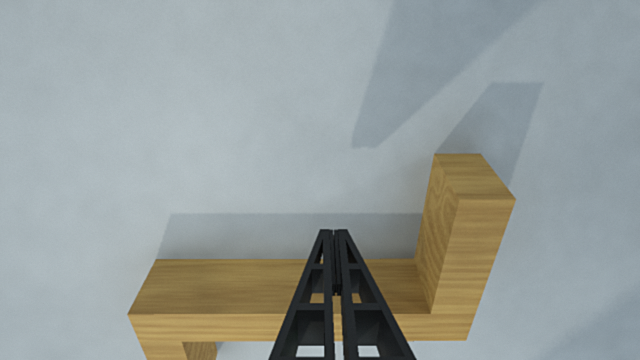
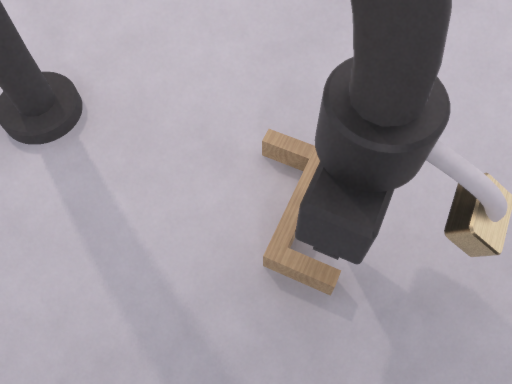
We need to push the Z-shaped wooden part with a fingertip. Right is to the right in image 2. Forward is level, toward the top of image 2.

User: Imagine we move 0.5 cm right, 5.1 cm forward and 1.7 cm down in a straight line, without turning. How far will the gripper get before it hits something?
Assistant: All the way
